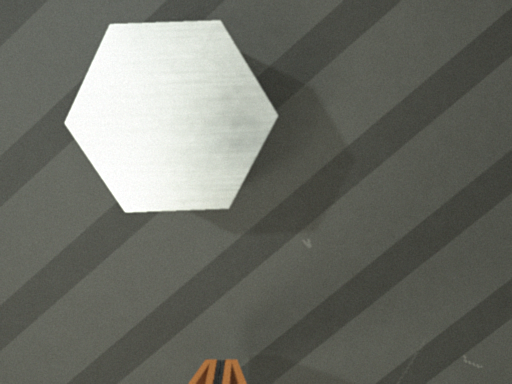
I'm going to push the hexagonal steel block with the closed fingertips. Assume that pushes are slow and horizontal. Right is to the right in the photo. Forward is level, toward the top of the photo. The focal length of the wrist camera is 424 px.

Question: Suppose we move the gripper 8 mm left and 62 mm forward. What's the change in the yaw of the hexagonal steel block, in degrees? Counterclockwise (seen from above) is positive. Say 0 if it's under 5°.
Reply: 0

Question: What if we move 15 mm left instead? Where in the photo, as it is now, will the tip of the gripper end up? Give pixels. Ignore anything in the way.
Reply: (171, 378)
